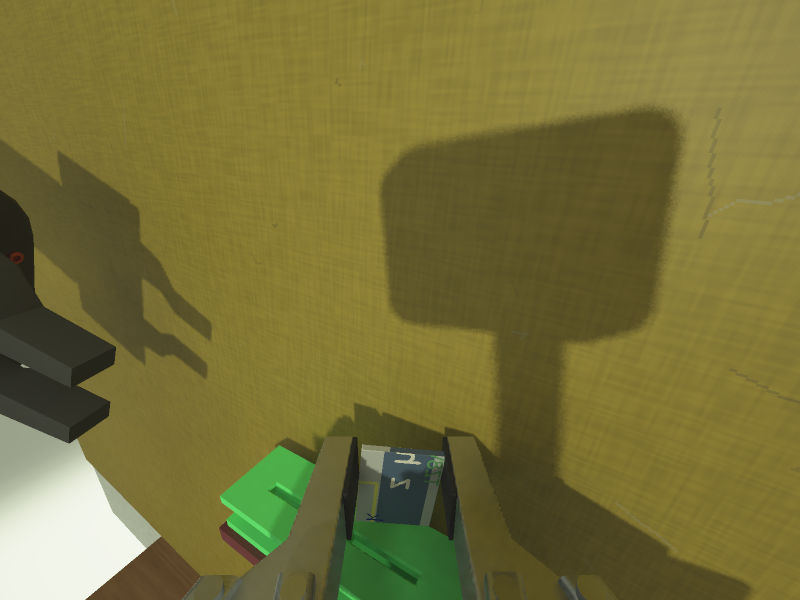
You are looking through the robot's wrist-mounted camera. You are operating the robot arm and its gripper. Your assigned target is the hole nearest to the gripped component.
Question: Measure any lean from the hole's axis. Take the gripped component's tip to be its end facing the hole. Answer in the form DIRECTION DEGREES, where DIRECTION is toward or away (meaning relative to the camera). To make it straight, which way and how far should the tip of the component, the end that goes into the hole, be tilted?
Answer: toward 4
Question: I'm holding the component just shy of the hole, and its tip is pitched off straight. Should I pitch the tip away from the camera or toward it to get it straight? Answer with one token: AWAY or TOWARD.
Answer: TOWARD
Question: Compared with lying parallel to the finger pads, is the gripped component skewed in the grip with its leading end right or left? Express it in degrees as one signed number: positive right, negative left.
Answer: -7
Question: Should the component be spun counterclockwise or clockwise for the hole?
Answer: Clockwise
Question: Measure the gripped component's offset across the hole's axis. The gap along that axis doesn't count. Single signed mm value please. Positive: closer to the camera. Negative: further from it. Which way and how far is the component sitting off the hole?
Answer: -6
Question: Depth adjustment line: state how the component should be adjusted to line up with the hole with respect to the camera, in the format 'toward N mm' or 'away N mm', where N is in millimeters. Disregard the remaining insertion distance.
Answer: toward 6 mm
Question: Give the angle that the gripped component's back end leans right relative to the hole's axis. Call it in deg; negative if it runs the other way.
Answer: 6
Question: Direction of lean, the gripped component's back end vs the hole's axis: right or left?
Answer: right
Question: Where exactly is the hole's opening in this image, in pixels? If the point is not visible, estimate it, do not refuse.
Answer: [382, 556]
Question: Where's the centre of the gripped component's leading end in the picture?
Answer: [392, 520]
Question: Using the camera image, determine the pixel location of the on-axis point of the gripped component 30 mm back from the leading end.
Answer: [403, 455]
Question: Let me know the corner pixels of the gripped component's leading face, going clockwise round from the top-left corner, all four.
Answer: [355, 514], [428, 519], [428, 526], [354, 521]
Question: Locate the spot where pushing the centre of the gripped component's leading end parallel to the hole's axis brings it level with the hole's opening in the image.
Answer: [392, 536]
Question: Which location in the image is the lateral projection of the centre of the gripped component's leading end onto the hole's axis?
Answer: [382, 540]
